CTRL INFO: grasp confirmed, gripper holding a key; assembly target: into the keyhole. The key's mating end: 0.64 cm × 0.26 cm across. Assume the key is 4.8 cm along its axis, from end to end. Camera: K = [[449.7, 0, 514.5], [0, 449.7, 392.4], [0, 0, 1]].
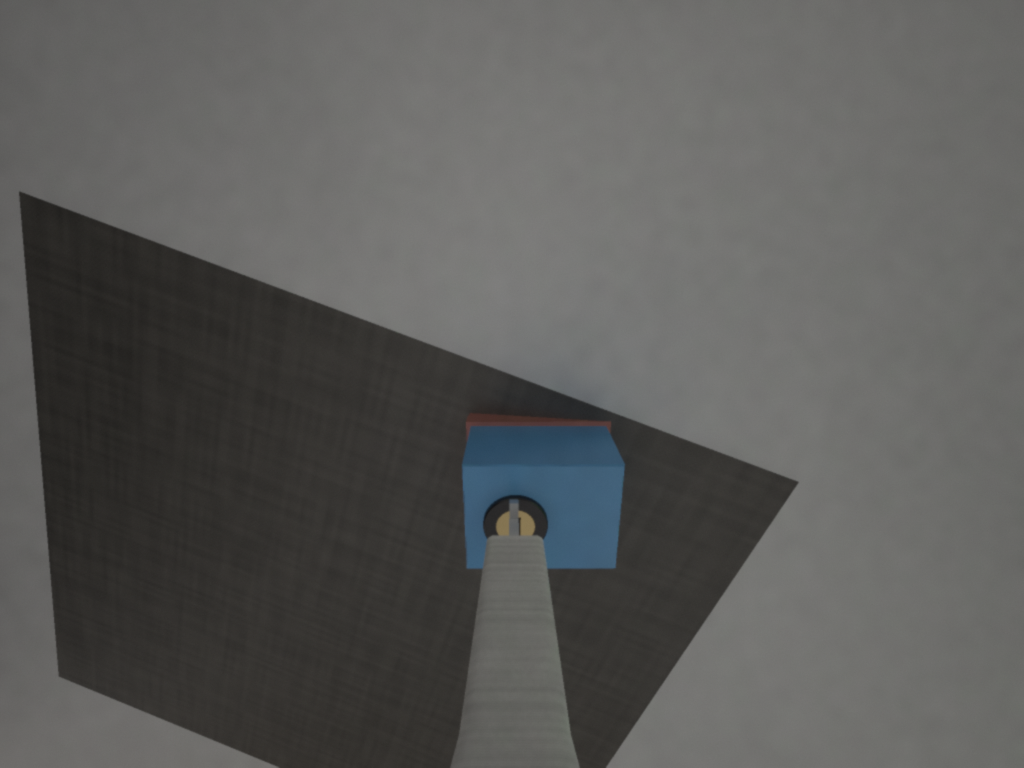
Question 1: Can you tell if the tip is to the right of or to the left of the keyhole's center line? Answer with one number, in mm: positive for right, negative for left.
-0.5
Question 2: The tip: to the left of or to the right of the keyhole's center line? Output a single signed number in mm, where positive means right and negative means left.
-0.5
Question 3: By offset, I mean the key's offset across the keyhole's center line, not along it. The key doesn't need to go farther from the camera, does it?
Yes, it does.
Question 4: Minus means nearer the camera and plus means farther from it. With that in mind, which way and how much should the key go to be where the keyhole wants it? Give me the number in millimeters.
+10.6 mm
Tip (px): (513, 502)
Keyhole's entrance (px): (515, 526)
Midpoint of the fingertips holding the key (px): (514, 588)
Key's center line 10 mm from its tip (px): (513, 521)
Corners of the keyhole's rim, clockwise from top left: (510, 517), (520, 517), (520, 536), (510, 536)
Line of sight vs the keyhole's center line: 36°
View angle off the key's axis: 33°
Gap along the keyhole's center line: 2.1 mm
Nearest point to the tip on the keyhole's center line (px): (515, 531)
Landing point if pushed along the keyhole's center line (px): (513, 498)
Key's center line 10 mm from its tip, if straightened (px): (513, 521)
